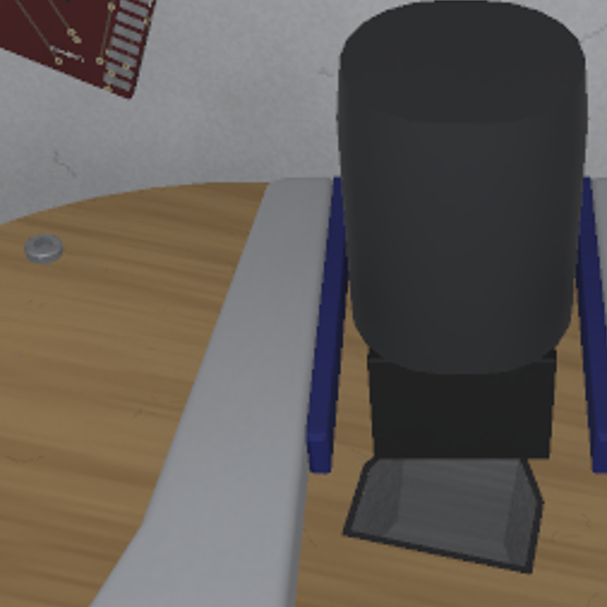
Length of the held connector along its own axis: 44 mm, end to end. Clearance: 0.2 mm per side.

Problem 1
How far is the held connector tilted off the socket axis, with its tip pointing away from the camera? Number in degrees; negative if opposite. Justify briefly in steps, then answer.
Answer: If it were straight, the held connector would be seen about 44° from end-on
It's seen about 40° from end-on
Its back end leans 44 - 40 = 4° toward the camera, so its tip points away from the camera
So: 4

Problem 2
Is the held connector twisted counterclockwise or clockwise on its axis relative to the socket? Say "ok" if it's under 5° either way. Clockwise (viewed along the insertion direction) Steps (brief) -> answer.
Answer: Across its tip, its midline runs from [377, 407] to [546, 407]
Matched to the socket, that would run from [379, 395] to [545, 419]
So it's rolled about 10° counterclockwise
So: Counterclockwise

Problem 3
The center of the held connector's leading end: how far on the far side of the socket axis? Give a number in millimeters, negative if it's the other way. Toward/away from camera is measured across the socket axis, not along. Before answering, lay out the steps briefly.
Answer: Tip at [461, 407], socket at [450, 495]
Gap along the axis ≈ 8.7 mm
Pushed straight in, it lands at [454, 463]
Its miss has a component of 32.4 px away from the camera
Scale that way ≈ 7.22 px/mm
Offset = 32.4 / 7.22 = 4.5 mm
So: 4.5

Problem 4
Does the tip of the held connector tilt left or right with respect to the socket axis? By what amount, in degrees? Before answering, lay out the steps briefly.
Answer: Tip at [461, 407]
30 mm back along its center line: [462, 188]
If it were straight, that would be at [494, 176]
The difference has a component of 29.5 px left
At about 11.25 px/mm, that's 29.5 / 11.25 = 2.6 mm
Its back end leans asin(2.6 / 30) = 5° that way, so its tip points right
So: Right, 5°

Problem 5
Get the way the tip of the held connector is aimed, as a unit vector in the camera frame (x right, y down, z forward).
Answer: [-0.01, 0.73, 0.68]

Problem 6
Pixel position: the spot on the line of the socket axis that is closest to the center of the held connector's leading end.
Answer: [458, 439]
